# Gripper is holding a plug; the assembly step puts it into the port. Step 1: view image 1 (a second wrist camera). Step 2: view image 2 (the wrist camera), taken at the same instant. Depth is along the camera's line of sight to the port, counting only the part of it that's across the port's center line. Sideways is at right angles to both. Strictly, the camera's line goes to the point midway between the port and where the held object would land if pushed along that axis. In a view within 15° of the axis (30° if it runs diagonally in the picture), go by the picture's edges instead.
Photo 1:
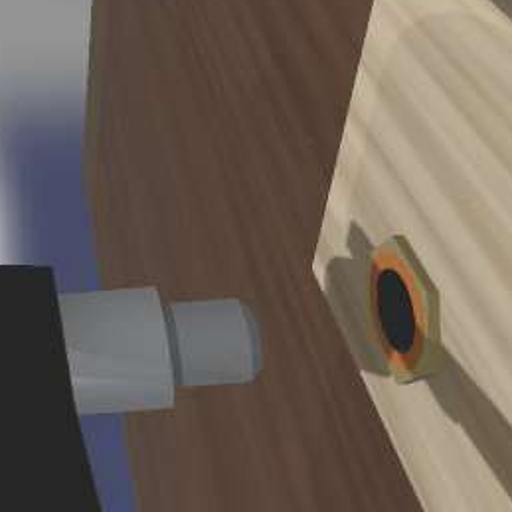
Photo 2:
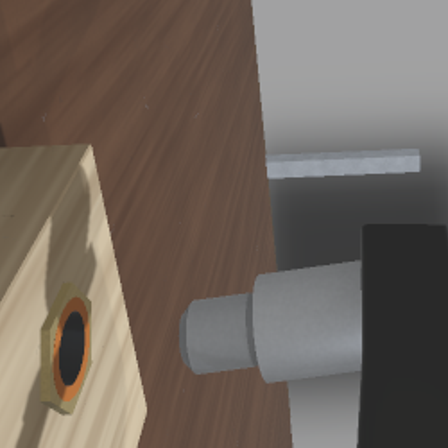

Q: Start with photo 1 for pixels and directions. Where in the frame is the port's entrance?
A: [394, 310]
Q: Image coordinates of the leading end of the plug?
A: [254, 338]
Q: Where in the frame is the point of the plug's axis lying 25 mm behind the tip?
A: [92, 351]
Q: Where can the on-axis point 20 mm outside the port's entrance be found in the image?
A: [263, 313]
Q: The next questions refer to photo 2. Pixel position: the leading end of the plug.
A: [186, 338]
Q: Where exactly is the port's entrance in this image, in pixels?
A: [72, 348]
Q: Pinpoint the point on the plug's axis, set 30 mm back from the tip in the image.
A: [353, 315]
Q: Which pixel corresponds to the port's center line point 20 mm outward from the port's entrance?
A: [182, 343]
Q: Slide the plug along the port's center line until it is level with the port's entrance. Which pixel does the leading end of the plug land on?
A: [65, 343]
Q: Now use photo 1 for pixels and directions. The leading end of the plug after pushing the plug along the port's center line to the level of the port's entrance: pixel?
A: [396, 334]
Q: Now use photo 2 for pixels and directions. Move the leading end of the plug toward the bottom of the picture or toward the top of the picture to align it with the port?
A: Down
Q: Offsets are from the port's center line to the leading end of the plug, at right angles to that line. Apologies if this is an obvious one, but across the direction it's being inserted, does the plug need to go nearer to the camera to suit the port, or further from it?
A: further
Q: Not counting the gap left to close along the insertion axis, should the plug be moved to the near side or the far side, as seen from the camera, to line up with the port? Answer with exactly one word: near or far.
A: far
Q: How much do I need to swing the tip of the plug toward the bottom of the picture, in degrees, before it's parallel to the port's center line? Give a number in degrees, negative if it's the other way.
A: -5
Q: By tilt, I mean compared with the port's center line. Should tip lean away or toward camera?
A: toward
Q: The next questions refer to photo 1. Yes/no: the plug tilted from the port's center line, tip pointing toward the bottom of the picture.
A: No
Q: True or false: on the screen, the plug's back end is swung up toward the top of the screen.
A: False
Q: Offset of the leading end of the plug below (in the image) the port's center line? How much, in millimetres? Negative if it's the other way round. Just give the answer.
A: 3.6
